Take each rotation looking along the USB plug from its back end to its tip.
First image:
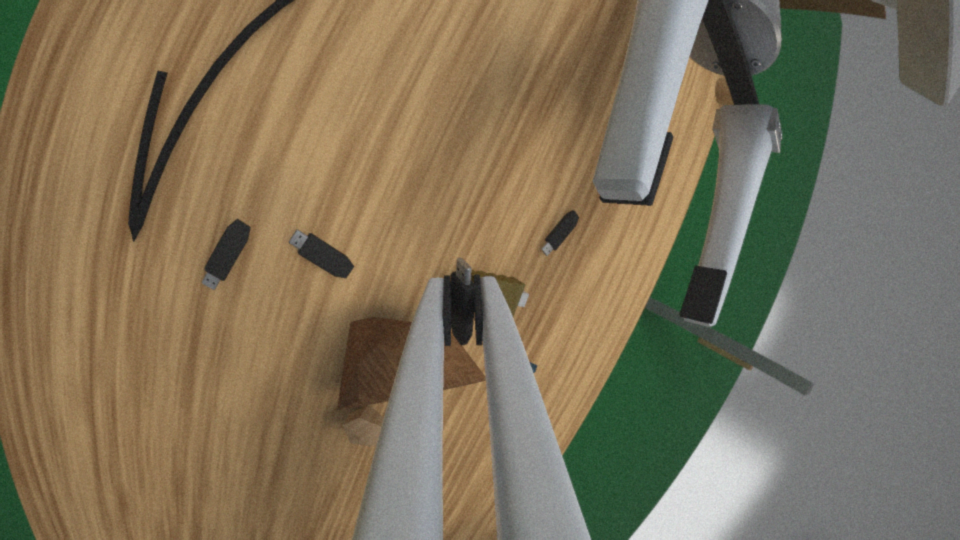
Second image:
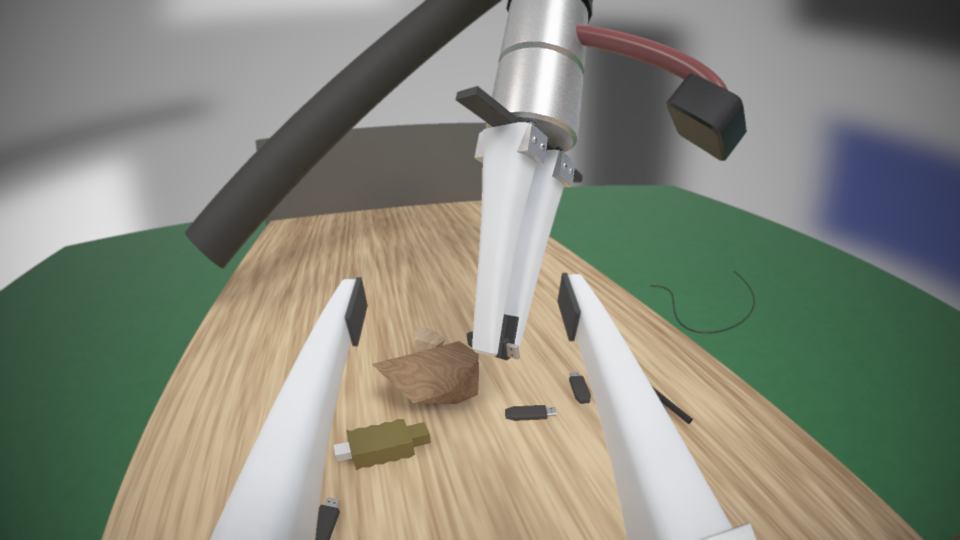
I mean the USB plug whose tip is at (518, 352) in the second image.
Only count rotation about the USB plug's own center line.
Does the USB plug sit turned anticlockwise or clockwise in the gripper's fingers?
Clockwise
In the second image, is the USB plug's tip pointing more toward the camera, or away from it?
Toward
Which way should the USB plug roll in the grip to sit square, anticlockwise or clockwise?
Anticlockwise
